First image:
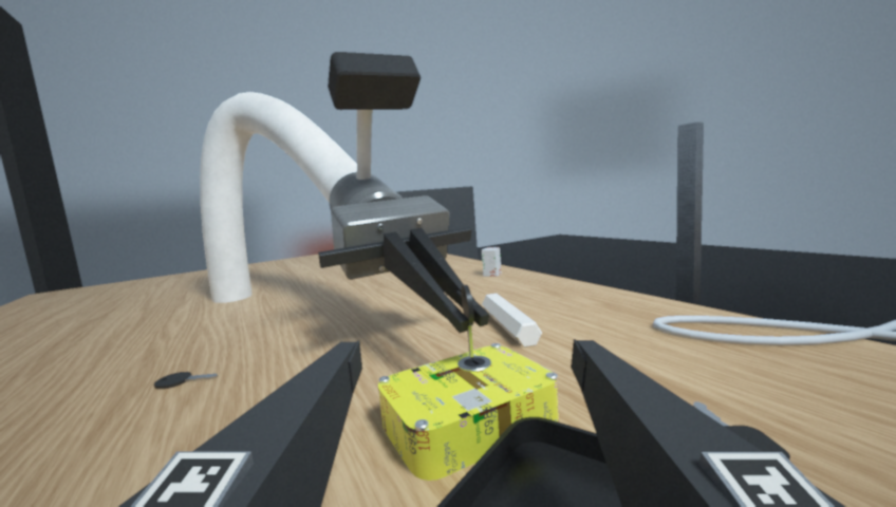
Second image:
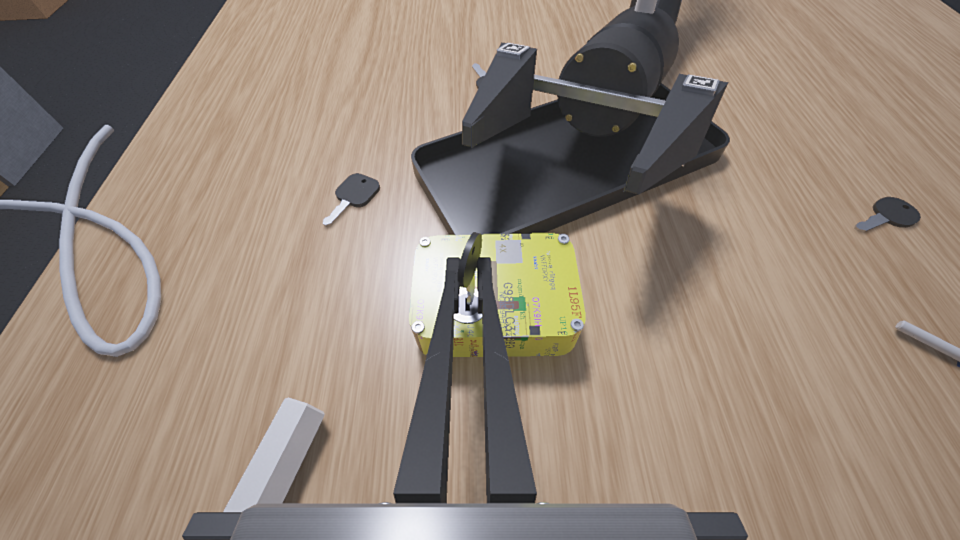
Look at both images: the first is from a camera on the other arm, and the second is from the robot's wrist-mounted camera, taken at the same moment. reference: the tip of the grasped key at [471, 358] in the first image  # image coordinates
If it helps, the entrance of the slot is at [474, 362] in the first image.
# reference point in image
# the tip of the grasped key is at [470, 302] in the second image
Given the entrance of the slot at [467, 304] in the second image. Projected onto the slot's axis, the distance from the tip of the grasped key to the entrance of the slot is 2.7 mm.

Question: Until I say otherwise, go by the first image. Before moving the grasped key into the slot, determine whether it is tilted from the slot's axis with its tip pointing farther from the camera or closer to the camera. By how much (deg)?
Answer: 3.4° farther
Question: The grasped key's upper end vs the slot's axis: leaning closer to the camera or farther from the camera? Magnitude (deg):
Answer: 3.4° closer
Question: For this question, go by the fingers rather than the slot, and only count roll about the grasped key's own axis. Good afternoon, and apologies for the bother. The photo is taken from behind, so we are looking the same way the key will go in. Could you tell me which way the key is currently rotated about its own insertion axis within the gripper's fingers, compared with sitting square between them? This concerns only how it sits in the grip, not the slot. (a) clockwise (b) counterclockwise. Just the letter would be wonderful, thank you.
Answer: a
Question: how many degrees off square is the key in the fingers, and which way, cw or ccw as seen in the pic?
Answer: 20.0° cw
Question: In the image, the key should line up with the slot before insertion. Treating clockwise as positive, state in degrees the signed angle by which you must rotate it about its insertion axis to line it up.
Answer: -20.0°
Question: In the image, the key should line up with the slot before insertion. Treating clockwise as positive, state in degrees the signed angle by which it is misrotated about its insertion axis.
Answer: +20.0°
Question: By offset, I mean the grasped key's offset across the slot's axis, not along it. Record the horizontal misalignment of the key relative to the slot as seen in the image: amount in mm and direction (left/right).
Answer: 1.7 mm left
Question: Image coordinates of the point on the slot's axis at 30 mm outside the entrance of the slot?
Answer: [471, 316]
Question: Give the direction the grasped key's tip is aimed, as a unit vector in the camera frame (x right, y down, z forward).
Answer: [0.08, 0.97, 0.21]
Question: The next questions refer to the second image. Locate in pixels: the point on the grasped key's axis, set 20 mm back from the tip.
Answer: [470, 280]
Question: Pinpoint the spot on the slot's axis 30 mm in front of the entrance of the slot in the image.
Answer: [464, 272]
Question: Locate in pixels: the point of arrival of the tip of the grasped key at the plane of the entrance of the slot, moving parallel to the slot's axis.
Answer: [470, 305]
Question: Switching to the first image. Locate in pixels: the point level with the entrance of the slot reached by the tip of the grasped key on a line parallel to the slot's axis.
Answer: [471, 362]
